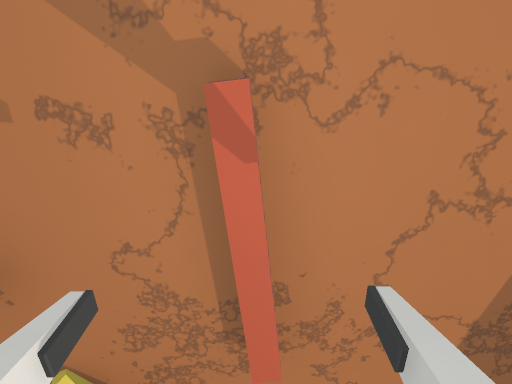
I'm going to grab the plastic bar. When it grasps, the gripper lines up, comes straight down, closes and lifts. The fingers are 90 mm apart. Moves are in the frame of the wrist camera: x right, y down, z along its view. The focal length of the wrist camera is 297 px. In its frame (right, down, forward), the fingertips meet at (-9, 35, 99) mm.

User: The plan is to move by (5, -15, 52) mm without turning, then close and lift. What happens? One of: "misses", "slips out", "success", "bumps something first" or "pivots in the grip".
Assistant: success

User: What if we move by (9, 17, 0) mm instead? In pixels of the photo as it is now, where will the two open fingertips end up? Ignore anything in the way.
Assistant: (121, 351) and (391, 347)

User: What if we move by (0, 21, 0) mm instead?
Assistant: (96, 360) and (365, 357)
